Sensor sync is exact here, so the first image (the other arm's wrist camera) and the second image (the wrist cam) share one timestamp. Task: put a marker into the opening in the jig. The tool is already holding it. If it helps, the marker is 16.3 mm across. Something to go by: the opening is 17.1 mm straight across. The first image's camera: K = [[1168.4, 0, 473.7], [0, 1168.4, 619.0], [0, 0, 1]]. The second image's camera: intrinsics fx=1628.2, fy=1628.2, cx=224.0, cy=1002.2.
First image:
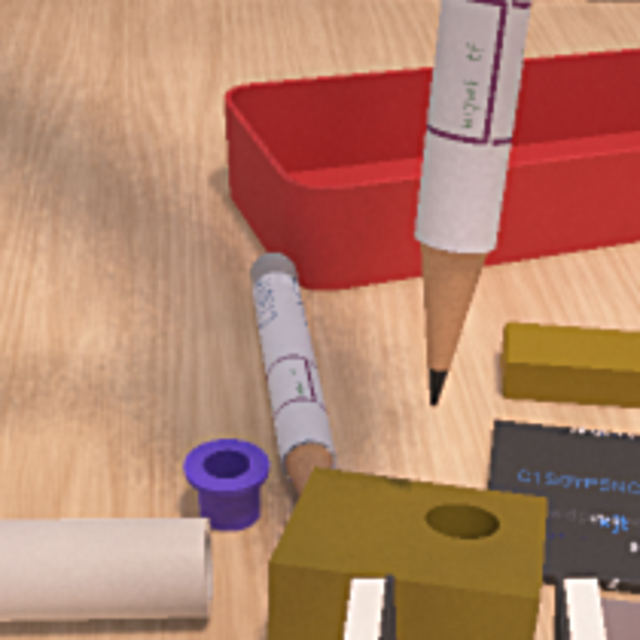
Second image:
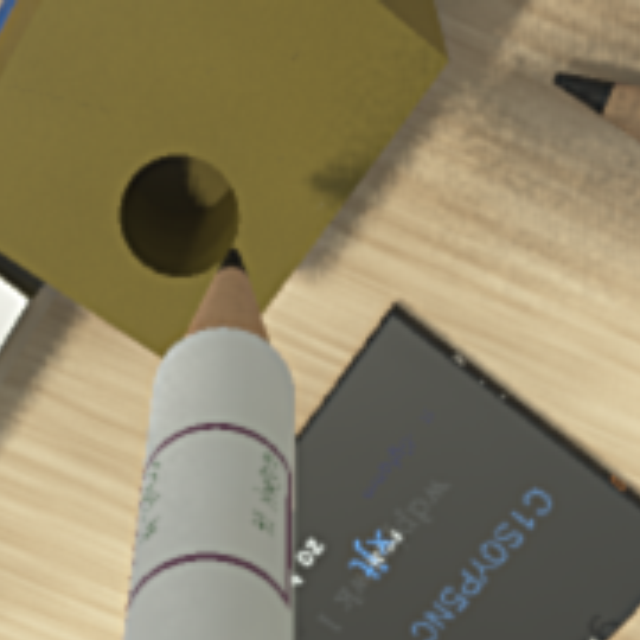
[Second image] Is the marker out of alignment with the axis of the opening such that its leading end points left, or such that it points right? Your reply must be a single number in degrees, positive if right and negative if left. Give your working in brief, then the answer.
Leading end at (233, 254)
50 mm back along its center line: (219, 464)
If it were straight, that would be at (234, 455)
The difference has a component of 14.5 px left
At about 9.18 px/mm, that's 14.5 / 9.18 = 1.6 mm
Its back end leans asin(1.6 / 50) = 2° that way, so its leading end points right
So: 2

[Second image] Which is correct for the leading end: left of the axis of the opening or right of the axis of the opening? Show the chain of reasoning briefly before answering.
Leading end at (233, 254), opening at (179, 217)
Gap along the axis ≈ 25.6 mm
Pushed straight in, it lands at (232, 173)
Its miss has a component of 52.6 px right
Scale that way ≈ 7.09 px/mm
Offset = 52.6 / 7.09 = 7.4 mm
So: right

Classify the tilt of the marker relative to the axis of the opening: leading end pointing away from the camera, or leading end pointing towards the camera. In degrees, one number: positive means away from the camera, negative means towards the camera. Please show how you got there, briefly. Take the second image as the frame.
If it were straight, the marker would be seen about 23° from end-on
It's seen about 25° from end-on
Its back end leans 25 - 23 = 2° away from the camera, so its leading end points towards the camera
So: -2

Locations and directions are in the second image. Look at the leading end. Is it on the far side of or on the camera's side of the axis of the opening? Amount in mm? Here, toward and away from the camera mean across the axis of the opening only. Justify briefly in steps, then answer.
The second image: leading end at (233, 254), opening at (179, 217)
The first image: leading end at (433, 405), opening at (462, 521)
Let g be the gap along the axis, d the offset away from the second image's camera, and s the offset to the right in the second image
s ≈ 7.4 mm
In the second image it looks 3.8 mm out along the axis: 0.38 g + 0.92 d - 0.03 s = 3.8
In the first image it looks 24.3 mm out along the axis: 0.89 g + 0.24 d + 0.39 s = 24.3
Solving: g = 25.7 mm, d = -6.3 mm
So: camera's side, 6.3 mm
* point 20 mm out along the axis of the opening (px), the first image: (471, 439)
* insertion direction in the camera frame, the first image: [-0.11, 0.84, 0.53]
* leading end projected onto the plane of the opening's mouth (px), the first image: (423, 510)
